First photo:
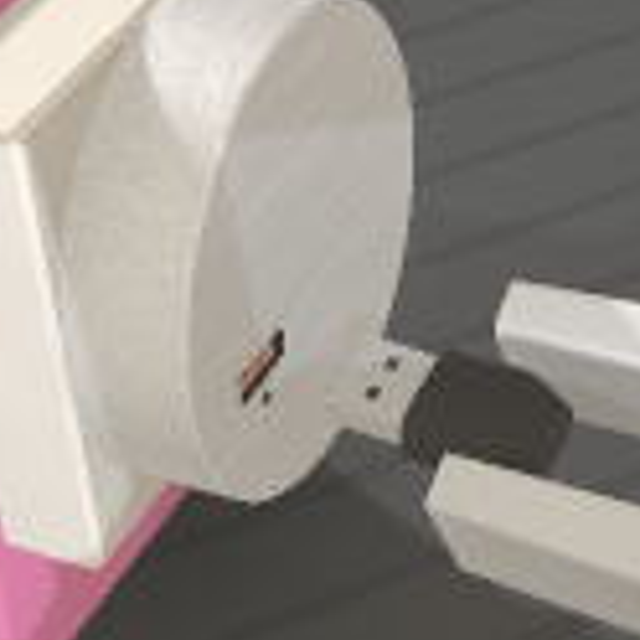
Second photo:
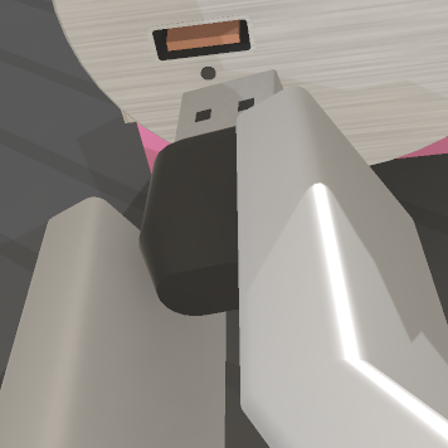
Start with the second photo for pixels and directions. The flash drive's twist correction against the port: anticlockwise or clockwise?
The twist correction is clockwise.
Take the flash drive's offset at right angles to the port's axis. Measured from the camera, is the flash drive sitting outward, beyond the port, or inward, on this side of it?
Outward
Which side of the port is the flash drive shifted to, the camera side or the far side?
The far side, 0.9 mm.
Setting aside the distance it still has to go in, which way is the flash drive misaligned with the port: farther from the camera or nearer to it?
Farther
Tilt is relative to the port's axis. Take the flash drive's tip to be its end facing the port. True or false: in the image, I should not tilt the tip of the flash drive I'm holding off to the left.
False
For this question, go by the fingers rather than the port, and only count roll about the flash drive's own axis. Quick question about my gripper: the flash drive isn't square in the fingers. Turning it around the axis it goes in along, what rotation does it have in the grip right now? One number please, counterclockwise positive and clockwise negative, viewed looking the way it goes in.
-15°
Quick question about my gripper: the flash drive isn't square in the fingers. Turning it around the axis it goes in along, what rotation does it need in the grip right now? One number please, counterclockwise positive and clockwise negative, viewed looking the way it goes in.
15°
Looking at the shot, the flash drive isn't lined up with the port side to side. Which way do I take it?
Left
